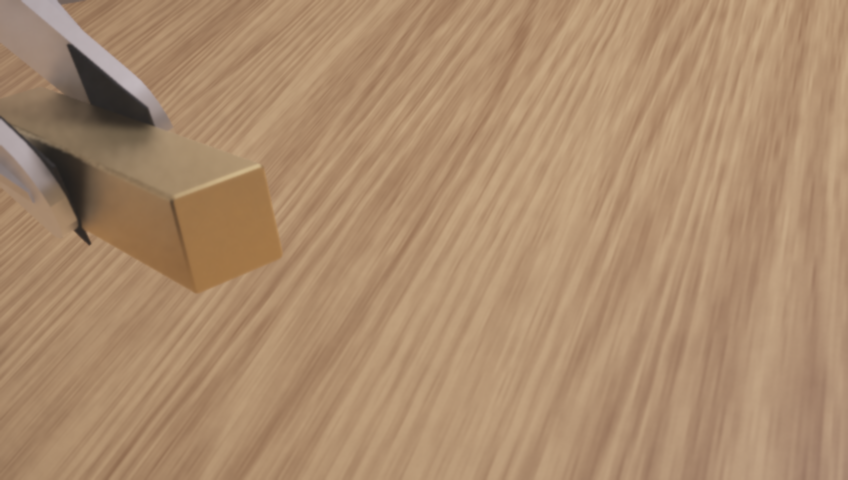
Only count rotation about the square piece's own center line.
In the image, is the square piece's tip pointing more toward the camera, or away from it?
Toward

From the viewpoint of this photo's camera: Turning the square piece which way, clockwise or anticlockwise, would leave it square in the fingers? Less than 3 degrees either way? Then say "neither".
Anticlockwise
